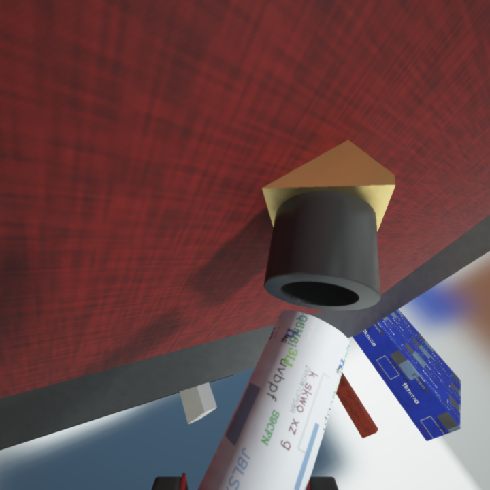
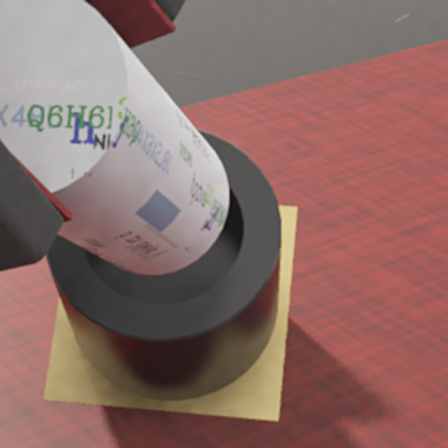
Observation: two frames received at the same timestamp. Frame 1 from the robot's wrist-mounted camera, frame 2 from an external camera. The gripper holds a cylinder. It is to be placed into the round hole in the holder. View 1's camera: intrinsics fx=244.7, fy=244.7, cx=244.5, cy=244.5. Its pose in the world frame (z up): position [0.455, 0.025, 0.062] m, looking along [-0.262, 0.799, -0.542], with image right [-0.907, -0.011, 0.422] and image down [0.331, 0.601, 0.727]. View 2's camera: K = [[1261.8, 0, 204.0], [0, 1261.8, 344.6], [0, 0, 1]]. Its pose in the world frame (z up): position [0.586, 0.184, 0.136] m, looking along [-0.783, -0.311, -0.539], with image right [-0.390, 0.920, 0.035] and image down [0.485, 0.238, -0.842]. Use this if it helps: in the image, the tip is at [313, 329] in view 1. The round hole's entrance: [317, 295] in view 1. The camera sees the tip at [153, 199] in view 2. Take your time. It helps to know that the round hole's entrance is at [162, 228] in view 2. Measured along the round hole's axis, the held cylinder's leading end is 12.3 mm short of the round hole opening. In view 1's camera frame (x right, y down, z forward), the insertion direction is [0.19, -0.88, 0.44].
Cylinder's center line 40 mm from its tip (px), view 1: [260, 465]
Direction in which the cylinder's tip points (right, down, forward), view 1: [0.48, -0.75, 0.45]
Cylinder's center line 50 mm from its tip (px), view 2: [52, 116]
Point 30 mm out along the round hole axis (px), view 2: [148, 139]
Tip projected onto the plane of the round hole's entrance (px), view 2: [159, 232]
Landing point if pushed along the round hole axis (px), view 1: [315, 294]

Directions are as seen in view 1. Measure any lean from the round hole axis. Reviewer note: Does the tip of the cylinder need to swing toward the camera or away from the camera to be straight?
The tip needs to swing 7.9° toward the camera.

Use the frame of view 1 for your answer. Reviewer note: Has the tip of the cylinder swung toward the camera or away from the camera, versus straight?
The tip has swung 7.9° away from the camera.

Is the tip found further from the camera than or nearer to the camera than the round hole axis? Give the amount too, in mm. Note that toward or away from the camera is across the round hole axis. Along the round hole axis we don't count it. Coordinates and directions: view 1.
Nearer, 0.4 mm

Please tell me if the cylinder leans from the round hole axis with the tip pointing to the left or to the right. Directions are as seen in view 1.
Right
